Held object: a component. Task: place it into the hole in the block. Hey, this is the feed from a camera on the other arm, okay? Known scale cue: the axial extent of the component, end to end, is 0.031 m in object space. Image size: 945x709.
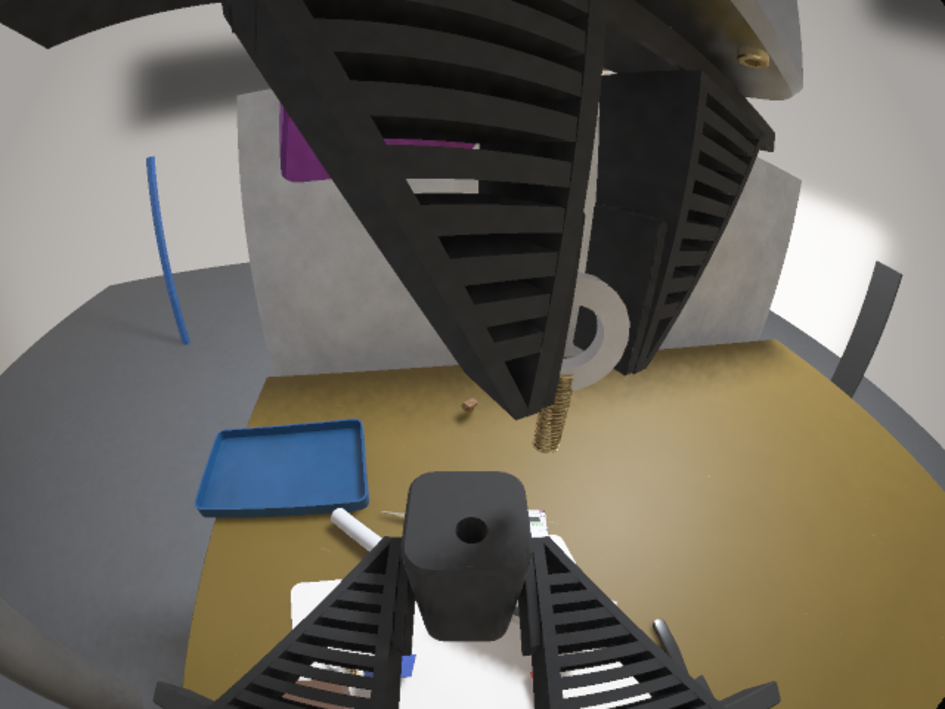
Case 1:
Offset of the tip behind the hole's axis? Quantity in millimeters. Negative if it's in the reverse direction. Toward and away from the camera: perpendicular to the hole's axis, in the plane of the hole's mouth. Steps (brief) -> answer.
Tip at (545,444), hole at (471,530)
Gap along the axis ≈ 11.6 mm
Pushed straight in, it lands at (537,485)
Its miss has a component of 52.5 px away from the viewer
Scale that way ≈ 4.25 px/mm
Offset = 52.5 / 4.25 = 12.4 mm
Answer: +12.4
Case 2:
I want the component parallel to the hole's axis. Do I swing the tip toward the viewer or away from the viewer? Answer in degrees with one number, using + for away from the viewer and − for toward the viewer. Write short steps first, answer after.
If it were straight, the component would be seen about 46° from end-on
It's seen about 50° from end-on
Its rear end leans 50 - 46 = 4° away from the viewer, so its tip points toward the viewer
Answer: +4
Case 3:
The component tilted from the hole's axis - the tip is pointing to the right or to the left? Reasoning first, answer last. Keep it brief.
Tip at (545,444)
30 mm back along its center line: (577,279)
If it were straight, that would be at (570,282)
The difference has a component of 8.1 px to the right
At about 7.18 px/mm, that's 8.1 / 7.18 = 1.1 mm
Its rear end leans asin(1.1 / 30) = 2° that way, so its tip points to the left
Answer: left
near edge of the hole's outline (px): (468,543)
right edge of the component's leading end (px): (558,446)
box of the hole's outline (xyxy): [455, 517, 487, 543]
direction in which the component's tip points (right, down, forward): [-0.05, 0.89, 0.46]
